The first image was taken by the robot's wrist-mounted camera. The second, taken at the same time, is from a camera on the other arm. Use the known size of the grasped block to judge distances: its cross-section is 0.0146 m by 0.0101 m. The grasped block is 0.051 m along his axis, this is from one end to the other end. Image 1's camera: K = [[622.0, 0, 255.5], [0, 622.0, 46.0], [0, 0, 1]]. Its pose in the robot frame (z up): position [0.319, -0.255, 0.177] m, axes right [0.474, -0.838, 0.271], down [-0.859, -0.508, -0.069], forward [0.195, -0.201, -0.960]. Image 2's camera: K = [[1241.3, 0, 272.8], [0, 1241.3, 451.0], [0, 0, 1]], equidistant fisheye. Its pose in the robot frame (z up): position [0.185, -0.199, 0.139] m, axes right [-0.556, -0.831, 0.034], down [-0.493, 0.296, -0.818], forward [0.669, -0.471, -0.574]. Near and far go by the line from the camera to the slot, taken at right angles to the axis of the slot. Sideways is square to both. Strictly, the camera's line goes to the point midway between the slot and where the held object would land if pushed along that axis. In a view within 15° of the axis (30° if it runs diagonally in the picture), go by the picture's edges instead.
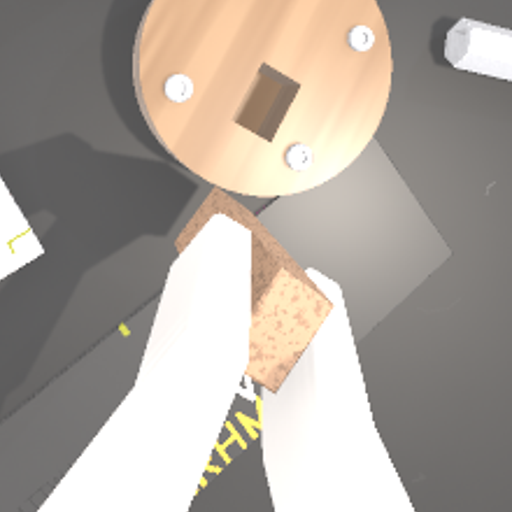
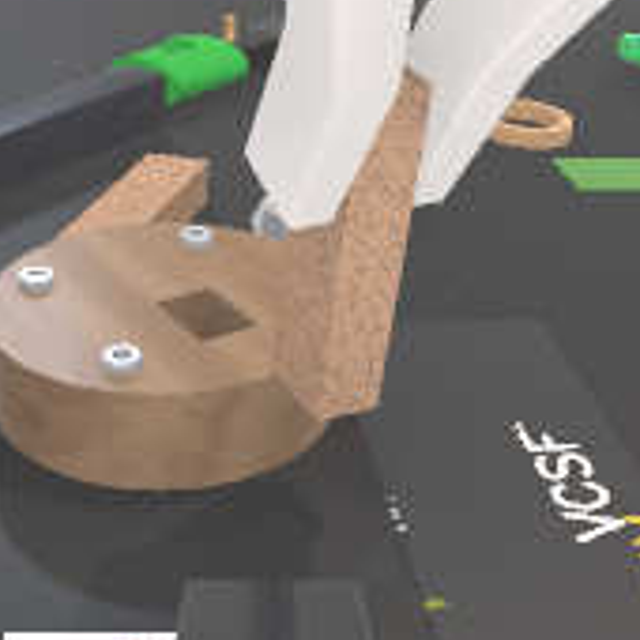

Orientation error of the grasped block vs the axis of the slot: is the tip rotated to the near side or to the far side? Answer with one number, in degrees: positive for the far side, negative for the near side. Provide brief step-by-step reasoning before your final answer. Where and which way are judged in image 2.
If it were straight, the grasped block would be seen about 58° from end-on
It's seen about 55° from end-on
Its tail end leans 58 - 55 = 3° to the near side, so its tip points to the far side
=> 3
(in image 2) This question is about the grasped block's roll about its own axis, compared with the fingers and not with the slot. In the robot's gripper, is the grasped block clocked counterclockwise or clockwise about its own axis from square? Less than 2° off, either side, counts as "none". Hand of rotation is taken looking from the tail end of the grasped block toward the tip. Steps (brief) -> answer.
Across its tip, its midline runs from (295,394) to (349,383)
Square in the fingers, that would run from (296,395) to (348,381)
So it's rolled about 4° clockwise
=> Clockwise
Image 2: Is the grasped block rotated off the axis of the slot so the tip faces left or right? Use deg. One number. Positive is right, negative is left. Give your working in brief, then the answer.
Tip at (322,388)
30 mm back along its center line: (348,208)
If it were straight, that would be at (334,201)
The difference has a component of 14.0 px right
At about 7.4 px/mm, that's 14.0 / 7.4 = 1.9 mm
Its tail end leans asin(1.9 / 30) = 4° that way, so its tip points left
=> -4
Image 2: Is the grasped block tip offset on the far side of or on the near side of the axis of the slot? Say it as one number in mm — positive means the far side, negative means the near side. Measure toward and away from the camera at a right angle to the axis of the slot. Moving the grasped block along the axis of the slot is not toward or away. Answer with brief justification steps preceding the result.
Image 2: tip at (322,388), slot at (205,313)
Image 1: tip at (212,225), slot at (266,102)
Let g be the gap along the axis, d the offset away from image 2's camera, and s the offset to the right in image 2
s ≈ 18.5 mm
In image 2 it looks -10.9 mm out along the axis: 0.88 g + 0.48 d - 0.02 s = -10.9
In image 1 it looks -10.2 mm out along the axis: 0.29 g + 0.83 d + 0.48 s = -10.2
Solving: g = 0.7 mm, d = -23.2 mm
=> -23.2
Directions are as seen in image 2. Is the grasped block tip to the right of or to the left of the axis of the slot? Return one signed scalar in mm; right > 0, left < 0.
18.5
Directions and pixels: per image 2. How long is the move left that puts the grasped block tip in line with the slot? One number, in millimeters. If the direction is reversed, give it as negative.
18.5
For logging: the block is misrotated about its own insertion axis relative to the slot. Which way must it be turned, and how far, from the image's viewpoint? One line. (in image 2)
counterclockwise 7 degrees
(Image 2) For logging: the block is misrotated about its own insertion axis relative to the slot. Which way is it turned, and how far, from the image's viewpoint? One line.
clockwise 7 degrees
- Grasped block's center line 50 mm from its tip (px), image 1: (277,329)
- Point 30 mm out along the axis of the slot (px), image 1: (314,105)
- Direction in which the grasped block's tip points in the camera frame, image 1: [-0.25, -0.01, 0.97]
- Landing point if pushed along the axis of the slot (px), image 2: (322,393)
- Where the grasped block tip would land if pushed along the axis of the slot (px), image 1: (212,225)
